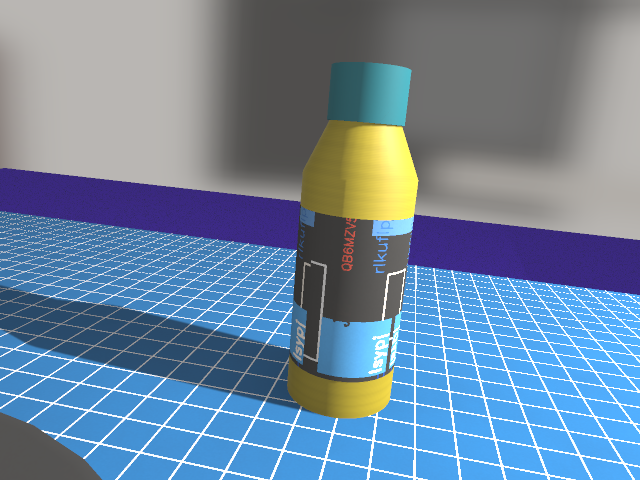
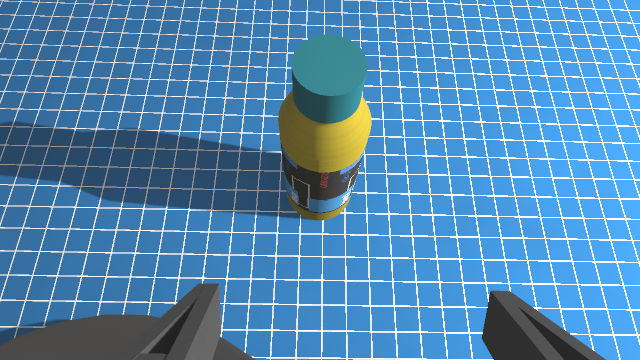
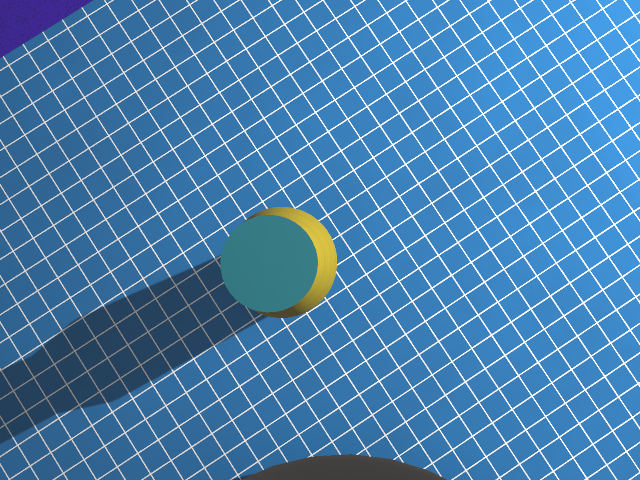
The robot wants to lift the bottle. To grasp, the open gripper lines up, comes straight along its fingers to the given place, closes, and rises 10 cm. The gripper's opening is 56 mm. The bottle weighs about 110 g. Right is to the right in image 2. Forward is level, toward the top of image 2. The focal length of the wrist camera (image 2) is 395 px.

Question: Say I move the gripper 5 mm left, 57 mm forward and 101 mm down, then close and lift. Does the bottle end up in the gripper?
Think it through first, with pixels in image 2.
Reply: Open fingertips: [260, 207] and [372, 210]
Their height above the table: 54 mm
Way in: clear.
Between the pads: nothing. They close 8 mm to the side of it.
Answer: No
